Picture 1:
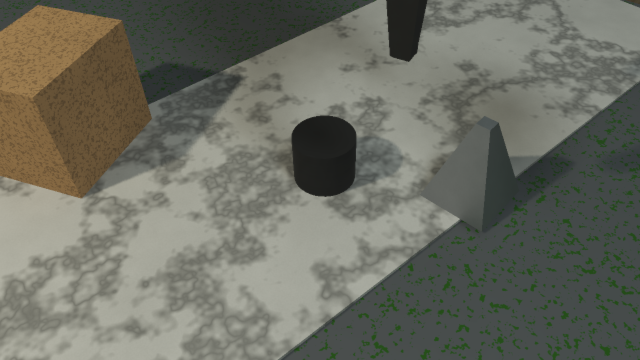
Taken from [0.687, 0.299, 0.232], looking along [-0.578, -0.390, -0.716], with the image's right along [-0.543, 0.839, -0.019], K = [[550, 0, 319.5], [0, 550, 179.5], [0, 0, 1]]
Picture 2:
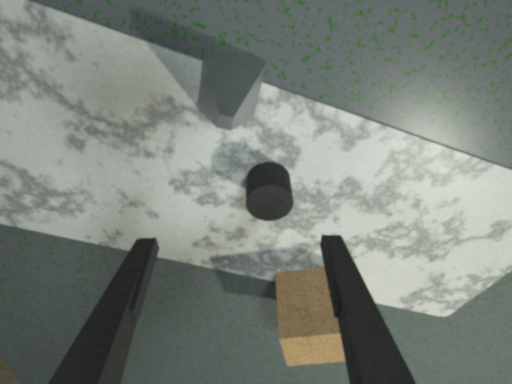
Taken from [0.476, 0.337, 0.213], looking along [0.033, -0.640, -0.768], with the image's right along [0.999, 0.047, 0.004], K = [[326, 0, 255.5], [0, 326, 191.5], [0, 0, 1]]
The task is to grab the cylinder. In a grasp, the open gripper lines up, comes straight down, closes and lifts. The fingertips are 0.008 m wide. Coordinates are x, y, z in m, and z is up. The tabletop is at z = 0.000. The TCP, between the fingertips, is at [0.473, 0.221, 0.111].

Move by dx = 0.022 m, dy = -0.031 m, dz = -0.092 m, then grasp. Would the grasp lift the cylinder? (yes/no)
no

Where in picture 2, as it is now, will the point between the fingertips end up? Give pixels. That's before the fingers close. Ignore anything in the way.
[272, 176]

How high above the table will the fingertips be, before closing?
0.019 m
